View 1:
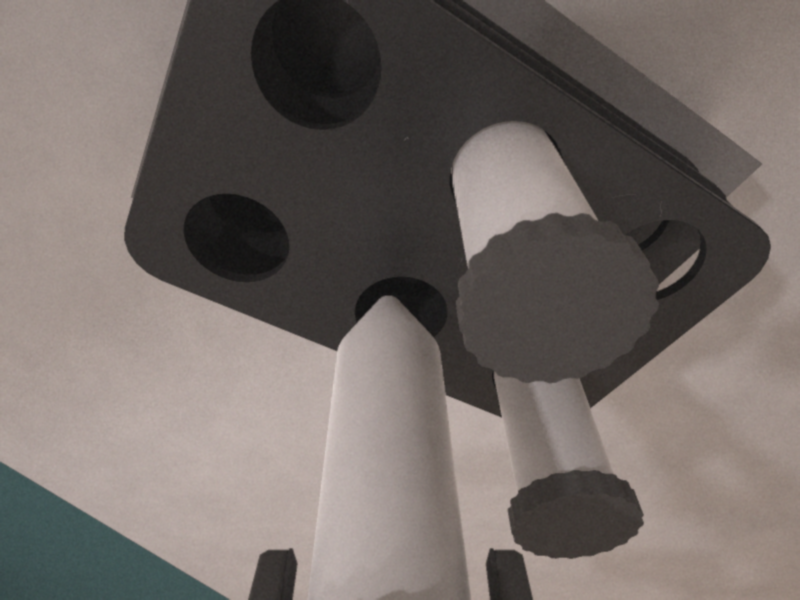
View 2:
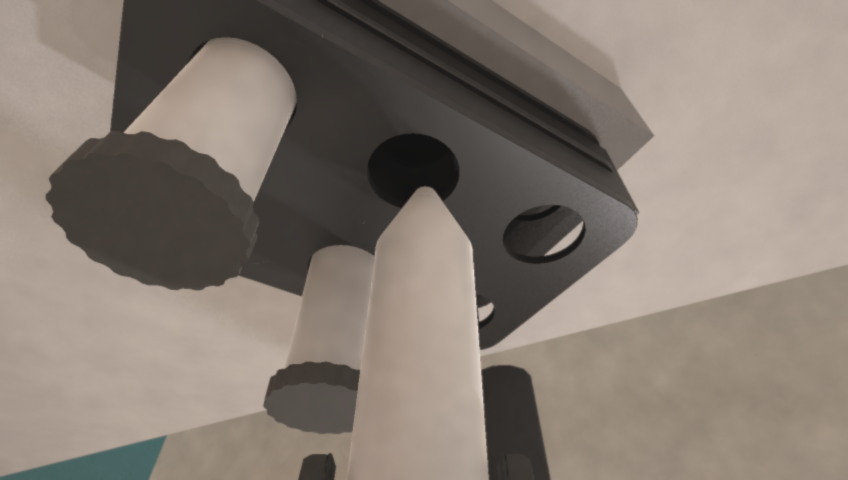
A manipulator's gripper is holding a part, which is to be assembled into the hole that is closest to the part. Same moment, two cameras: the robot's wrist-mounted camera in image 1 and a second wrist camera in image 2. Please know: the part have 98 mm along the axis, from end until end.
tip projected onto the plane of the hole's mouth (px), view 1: (388, 299)
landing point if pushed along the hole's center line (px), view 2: (425, 189)
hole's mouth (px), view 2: (413, 174)
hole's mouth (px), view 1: (401, 314)
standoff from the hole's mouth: 2.8 mm
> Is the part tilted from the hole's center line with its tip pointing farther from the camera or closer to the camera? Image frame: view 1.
farther
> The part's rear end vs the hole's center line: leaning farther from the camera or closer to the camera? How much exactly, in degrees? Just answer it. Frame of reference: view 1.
3° closer
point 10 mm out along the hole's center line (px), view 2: (412, 194)
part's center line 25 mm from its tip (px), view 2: (423, 255)
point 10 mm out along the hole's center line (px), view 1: (401, 336)
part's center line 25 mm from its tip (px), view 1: (388, 361)
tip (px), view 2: (425, 194)
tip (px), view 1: (388, 305)
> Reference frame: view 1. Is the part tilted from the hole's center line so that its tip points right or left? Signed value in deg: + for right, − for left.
-1
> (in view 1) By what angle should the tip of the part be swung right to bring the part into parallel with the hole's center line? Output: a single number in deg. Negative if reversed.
1
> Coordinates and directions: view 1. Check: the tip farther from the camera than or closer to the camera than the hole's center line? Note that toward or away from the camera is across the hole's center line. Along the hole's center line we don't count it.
closer
